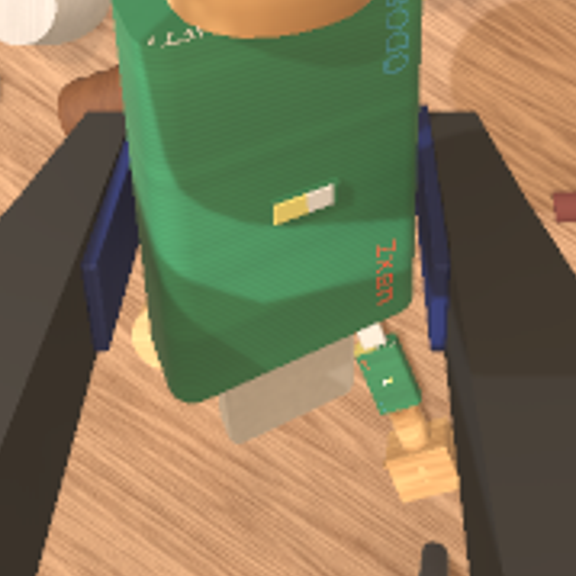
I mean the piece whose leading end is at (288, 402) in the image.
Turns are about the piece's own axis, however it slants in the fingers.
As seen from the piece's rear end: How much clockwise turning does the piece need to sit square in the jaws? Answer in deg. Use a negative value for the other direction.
27
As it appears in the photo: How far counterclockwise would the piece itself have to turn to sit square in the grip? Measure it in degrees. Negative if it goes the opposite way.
-27
